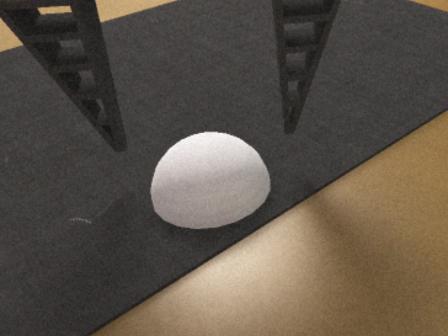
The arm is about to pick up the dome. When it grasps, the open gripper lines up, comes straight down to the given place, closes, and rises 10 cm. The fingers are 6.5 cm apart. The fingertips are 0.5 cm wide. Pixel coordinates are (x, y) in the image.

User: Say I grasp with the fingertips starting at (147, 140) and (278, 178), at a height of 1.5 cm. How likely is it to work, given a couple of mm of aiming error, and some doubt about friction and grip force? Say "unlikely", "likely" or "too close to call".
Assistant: too close to call
